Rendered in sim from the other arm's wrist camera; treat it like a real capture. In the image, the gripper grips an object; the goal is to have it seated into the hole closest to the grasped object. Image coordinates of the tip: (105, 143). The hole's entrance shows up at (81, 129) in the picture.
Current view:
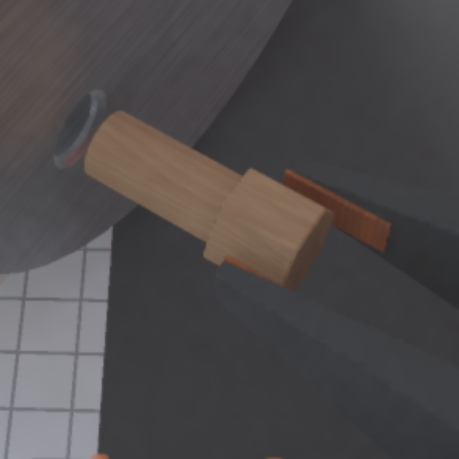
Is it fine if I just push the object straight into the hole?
Yes. It's lined up and straight, so guide it straight in.
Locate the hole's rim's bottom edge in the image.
(63, 161)
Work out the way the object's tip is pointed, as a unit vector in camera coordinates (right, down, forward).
[-0.83, -0.44, 0.35]
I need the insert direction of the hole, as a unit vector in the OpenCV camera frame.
[-0.83, -0.43, 0.35]
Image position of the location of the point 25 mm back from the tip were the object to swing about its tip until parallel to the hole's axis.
(193, 191)
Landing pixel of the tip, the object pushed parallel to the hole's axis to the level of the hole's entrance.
(80, 129)
